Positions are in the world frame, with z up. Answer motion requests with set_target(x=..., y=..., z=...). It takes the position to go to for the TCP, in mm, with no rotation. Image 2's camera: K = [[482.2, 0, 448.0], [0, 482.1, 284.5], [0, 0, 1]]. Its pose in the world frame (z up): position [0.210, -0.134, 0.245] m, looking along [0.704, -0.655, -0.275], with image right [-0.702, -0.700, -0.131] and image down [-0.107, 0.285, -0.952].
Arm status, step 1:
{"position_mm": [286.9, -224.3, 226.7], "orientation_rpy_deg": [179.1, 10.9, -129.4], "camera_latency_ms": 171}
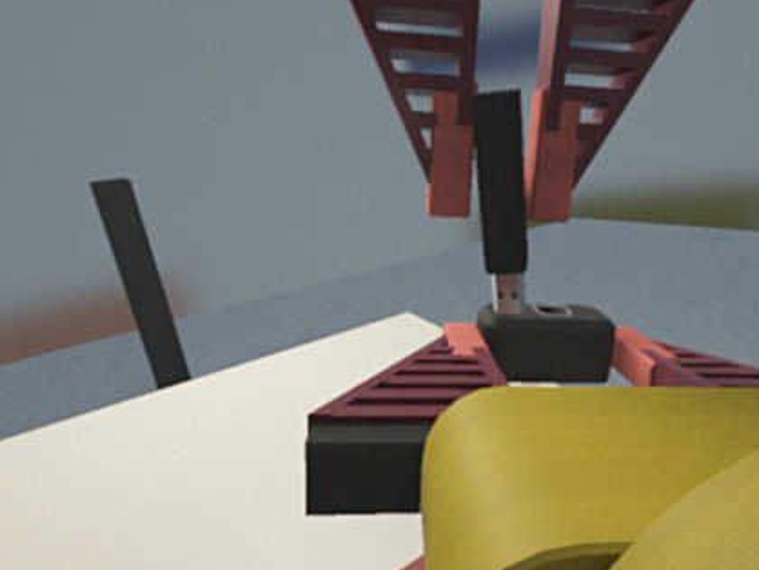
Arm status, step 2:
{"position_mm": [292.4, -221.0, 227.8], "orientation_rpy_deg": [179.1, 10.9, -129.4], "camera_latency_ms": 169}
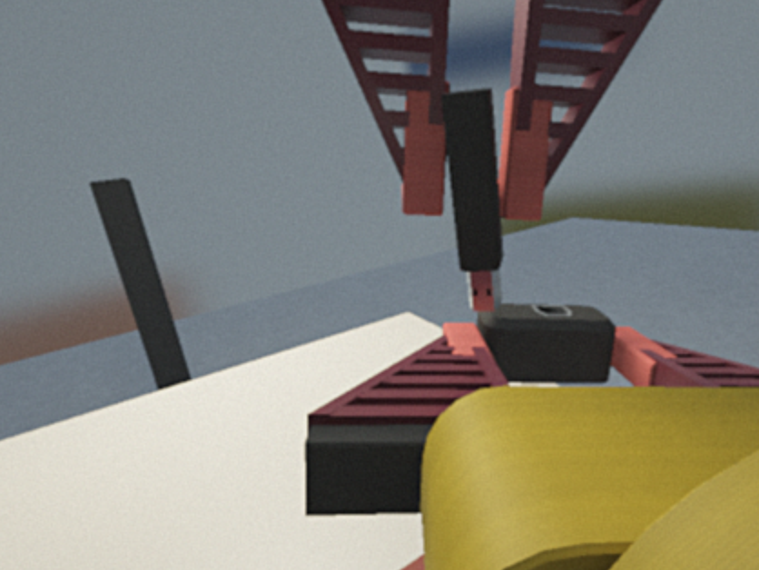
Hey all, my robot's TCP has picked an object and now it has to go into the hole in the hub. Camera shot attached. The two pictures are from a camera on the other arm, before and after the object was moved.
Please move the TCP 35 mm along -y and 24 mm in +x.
set_target(x=316.4, y=-256.0, z=227.8)
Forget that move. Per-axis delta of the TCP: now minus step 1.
[5.5, 3.3, 1.1]
